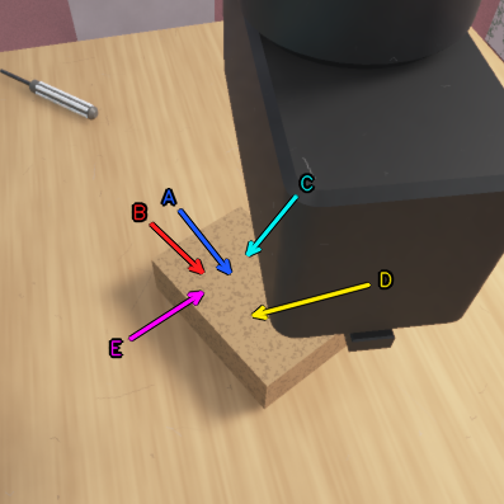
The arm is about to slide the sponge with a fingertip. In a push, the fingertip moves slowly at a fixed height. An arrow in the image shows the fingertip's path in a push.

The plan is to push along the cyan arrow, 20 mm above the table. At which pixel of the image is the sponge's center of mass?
(251, 300)

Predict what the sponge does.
It slides, and turns counterclockwise by about 15° (seen from above).
